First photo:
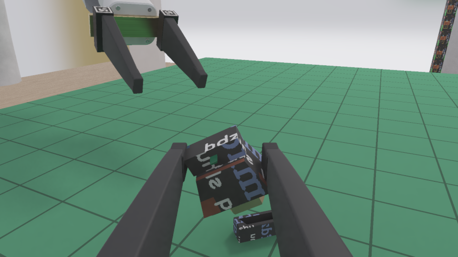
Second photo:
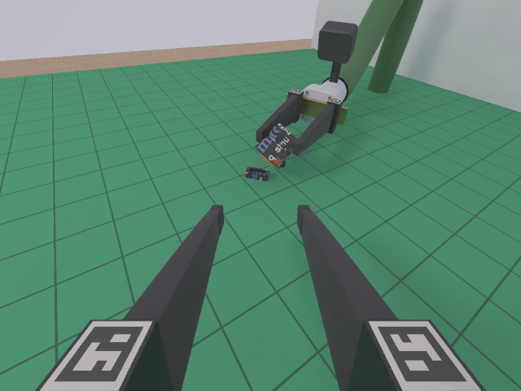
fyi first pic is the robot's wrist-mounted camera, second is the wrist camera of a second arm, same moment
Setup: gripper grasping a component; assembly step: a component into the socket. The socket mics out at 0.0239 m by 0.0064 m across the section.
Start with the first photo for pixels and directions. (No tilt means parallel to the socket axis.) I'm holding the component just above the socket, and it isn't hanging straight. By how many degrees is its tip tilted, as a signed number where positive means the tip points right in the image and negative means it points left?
25°
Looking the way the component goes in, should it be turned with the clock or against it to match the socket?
Against it
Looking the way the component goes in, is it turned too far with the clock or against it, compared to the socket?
With it
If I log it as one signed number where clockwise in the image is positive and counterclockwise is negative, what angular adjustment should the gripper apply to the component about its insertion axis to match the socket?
-17°
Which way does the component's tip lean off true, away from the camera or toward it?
Away
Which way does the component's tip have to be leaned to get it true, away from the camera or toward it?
Toward
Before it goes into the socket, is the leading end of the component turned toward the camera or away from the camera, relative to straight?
away
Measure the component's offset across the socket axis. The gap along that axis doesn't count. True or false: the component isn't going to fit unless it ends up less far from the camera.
False
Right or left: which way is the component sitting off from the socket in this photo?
left
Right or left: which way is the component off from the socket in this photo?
It's off to the left.
